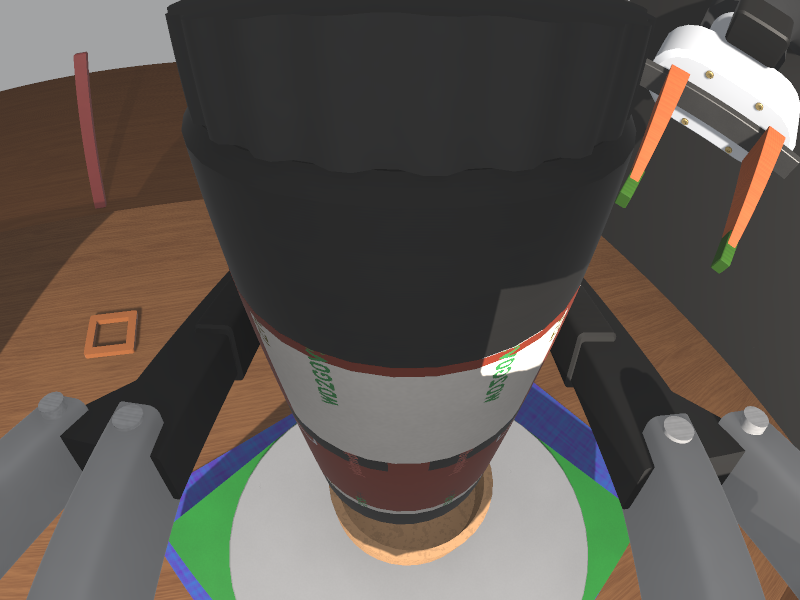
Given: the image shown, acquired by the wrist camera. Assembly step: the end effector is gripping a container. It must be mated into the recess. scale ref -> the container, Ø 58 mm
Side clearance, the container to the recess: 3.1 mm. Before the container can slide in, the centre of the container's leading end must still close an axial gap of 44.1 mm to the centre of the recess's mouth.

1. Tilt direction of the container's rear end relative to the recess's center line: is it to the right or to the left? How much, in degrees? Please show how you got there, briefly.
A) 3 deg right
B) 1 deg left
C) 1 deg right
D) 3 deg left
Leading end at [402, 443]
50 mm back along its center line: [404, 369]
If it were straight, that would be at [414, 370]
The difference has a component of 10.2 px to the left
At about 4.09 px/mm, that's 10.2 / 4.09 = 2.5 mm
Its rear end leans asin(2.5 / 50) = 3° that way, so its leading end points to the right
Final answer: D
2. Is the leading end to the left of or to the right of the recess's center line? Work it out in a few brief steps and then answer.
Leading end at [402, 443], recess at [412, 479]
Gap along the axis ≈ 44.1 mm
Pushed straight in, it lands at [396, 478]
Its miss has a component of 14.8 px to the left
Scale that way ≈ 2.3 px/mm
Offset = 14.8 / 2.3 = 6.4 mm
Final answer: Left
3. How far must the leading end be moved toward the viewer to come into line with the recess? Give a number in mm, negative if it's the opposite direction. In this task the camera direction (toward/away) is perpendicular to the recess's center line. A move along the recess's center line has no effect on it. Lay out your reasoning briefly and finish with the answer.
Leading end at [402, 443], recess at [412, 479]
Gap along the axis ≈ 44.1 mm
Pushed straight in, it lands at [396, 478]
Its miss has a component of 3.0 px toward the viewer
Scale that way ≈ 2.15 px/mm
Offset = 3.0 / 2.15 = 1.4 mm
Final answer: -1.4
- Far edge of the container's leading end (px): [417, 378]
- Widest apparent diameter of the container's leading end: 155 px
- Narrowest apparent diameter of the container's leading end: 142 px
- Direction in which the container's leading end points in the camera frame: [0.00, 0.65, 0.76]
